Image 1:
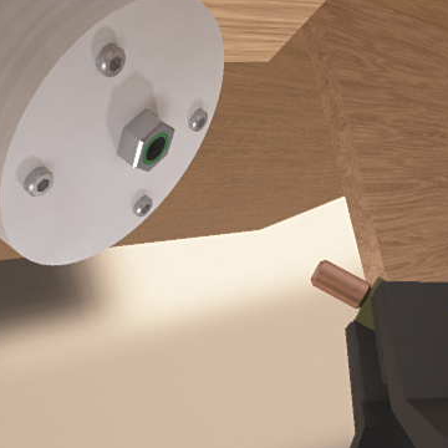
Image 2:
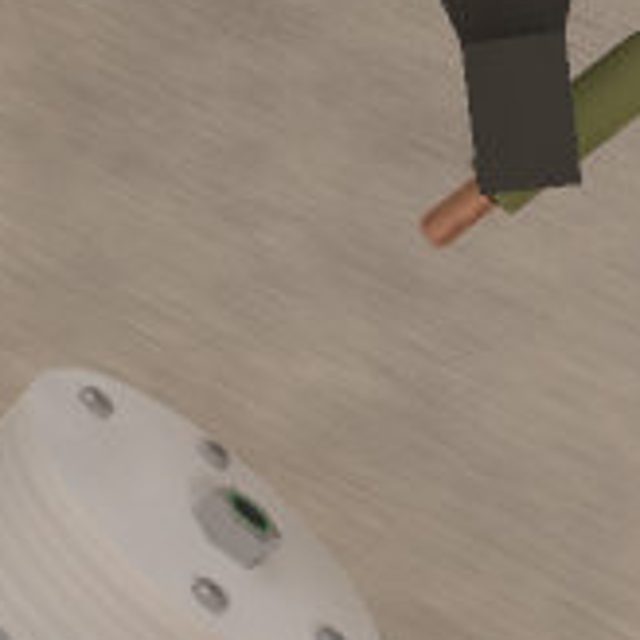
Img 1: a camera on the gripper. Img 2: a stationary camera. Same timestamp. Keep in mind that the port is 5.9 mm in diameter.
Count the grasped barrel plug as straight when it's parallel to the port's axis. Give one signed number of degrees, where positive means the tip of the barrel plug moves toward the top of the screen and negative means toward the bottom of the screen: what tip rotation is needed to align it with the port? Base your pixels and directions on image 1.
9
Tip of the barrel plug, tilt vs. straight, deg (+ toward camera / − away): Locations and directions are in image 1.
5°
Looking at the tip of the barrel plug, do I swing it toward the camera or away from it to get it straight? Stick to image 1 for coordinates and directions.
Away
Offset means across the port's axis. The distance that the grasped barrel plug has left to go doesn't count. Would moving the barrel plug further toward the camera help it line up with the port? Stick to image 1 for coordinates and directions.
No
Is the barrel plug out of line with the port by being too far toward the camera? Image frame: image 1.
Yes
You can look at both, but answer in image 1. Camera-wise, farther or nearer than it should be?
Nearer
